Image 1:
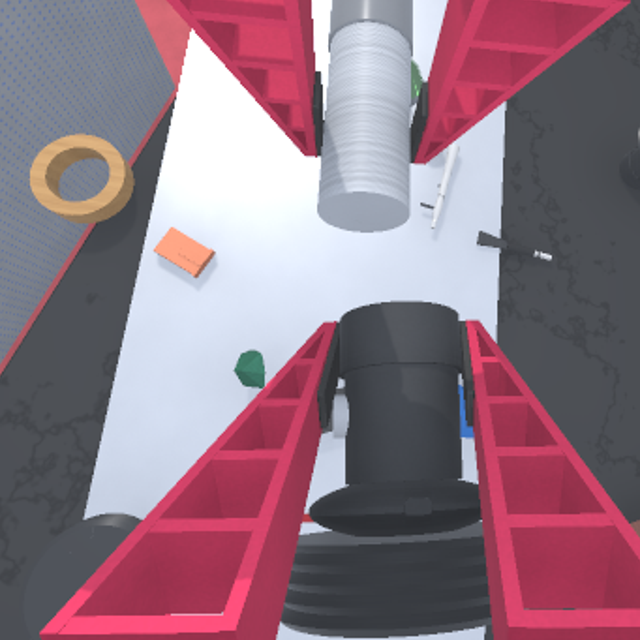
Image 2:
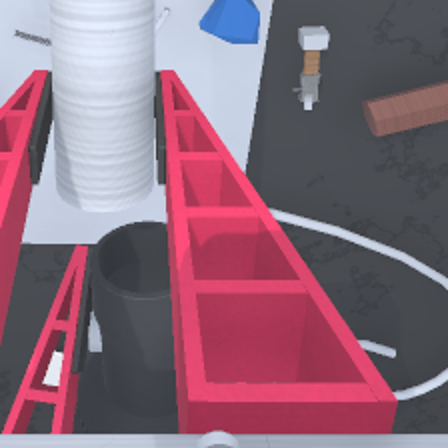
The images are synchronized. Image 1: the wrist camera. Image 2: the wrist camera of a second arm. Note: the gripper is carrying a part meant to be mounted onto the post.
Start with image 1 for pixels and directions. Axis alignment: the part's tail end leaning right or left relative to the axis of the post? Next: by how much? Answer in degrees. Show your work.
Leading end at [399, 318]
50 mm back along its center line: [406, 530]
If it were straight, that would be at [397, 530]
The difference has a component of 8.6 px right
At about 4.36 px/mm, that's 8.6 / 4.36 = 2.0 mm
Its tail end leans asin(2.0 / 50) = 2° that way, so its leading end points left
=> Right, 2°

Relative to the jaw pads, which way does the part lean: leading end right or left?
Left

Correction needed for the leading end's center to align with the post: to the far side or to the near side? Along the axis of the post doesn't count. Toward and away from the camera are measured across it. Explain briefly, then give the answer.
Image 1: leading end at [399, 318], post at [364, 213]
Image 2: leading end at [146, 256], post at [105, 181]
Let g be the gap along the axis, d the offset away from image 1's camera, and s the offset to the right in image 1
s ≈ 10.4 mm
In image 1 it looks 27.5 mm out along the axis: 0.9 g + 0.44 d - 0.02 s = 27.5
In image 2 it looks 19.9 mm out along the axis: 0.84 g - 0.54 d + 0.07 s = 19.9
Solving: g = 27.3 mm, d = 7.0 mm
=> Near side
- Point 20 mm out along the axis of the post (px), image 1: [361, 282]
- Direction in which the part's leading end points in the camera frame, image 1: [-0.05, -0.91, 0.41]
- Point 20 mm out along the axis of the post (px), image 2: [105, 249]
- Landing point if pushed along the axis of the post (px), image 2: [146, 168]
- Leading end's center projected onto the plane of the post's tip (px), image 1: [401, 225]
